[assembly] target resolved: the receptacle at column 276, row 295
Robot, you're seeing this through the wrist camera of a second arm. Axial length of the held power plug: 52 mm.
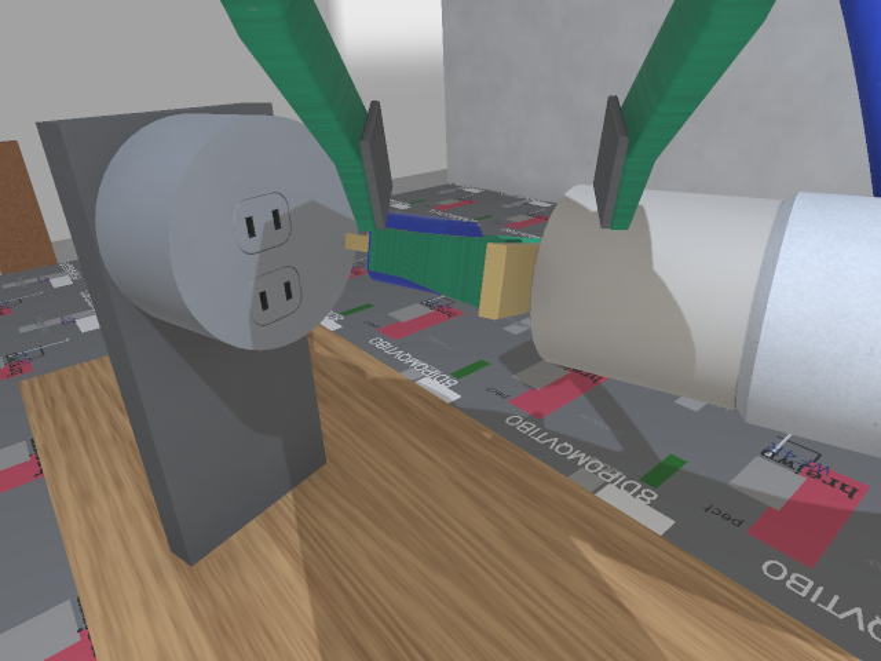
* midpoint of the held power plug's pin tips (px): (356, 240)
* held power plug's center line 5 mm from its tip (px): (365, 242)
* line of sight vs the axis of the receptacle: 42°
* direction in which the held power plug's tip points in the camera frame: [-0.83, -0.19, 0.53]
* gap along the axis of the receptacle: 21.4 mm
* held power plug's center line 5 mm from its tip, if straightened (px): (365, 242)
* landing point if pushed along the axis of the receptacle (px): (320, 234)
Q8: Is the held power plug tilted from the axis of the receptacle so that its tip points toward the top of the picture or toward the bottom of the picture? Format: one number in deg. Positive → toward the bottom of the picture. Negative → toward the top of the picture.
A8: 0
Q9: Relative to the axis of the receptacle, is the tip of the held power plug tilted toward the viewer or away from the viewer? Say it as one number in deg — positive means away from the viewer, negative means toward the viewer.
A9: 0
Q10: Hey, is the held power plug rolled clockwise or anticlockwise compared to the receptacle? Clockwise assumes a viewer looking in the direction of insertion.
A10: clockwise
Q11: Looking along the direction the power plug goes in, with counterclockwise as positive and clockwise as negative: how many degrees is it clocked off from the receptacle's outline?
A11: -15°
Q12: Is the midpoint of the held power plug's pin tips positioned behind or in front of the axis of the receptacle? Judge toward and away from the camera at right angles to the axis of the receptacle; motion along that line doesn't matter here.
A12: behind
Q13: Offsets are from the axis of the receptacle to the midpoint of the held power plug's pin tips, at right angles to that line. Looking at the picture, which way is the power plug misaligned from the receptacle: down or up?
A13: Up
